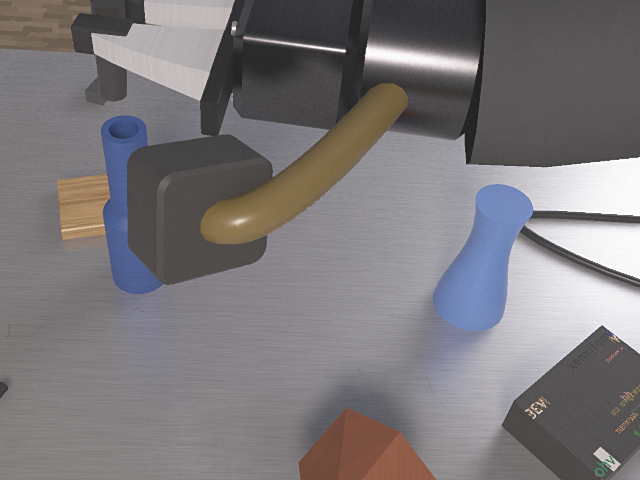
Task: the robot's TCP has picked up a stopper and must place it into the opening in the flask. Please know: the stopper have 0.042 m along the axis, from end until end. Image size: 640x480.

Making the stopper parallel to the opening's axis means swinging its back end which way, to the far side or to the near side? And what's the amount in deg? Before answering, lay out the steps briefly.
Tip at x=113, y=93
30 mm back along its center line: x=109, y=27
If it were straight, that would be at x=105, y=27
The difference has a component of 0.8 px to the near side
At about 1.47 px/mm, that's 0.8 / 1.47 = 0.5 mm
Its back end leans asin(0.5 / 30) = 1° that way, so its tip points to the far side
=> Far side, 1°
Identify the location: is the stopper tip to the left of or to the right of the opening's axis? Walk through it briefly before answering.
Tip at x=113, y=93, opening at x=123, y=129
Gap along the axis ≈ 21.5 mm
Pushed straight in, it lands at x=118, y=134
Its miss has a component of 5.8 px left
Scale that way ≈ 2.42 px/mm
Offset = 5.8 / 2.42 = 2.4 mm
=> Left
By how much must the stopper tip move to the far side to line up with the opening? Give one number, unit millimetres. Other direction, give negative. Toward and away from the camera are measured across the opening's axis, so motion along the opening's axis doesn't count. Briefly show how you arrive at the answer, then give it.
Tip at x=113, y=93, opening at x=123, y=129
Gap along the axis ≈ 21.5 mm
Pushed straight in, it lands at x=118, y=134
Its miss has a component of 5.1 px to the near side
Scale that way ≈ 1.51 px/mm
Offset = 5.1 / 1.51 = 3.4 mm
=> +3.4
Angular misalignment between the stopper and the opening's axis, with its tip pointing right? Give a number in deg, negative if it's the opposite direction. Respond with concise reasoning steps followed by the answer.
Tip at x=113, y=93
30 mm back along its center line: x=109, y=27
If it were straight, that would be at x=105, y=27
The difference has a component of 4.0 px right
At about 2.75 px/mm, that's 4.0 / 2.75 = 1.5 mm
Its back end leans asin(1.5 / 30) = 3° that way, so its tip points left
=> -3
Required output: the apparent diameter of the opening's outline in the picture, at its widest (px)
30 px
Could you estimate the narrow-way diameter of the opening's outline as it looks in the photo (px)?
19 px
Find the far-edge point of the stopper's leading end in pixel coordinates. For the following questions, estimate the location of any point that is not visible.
x=112, y=84
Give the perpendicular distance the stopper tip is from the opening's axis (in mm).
4.1 mm
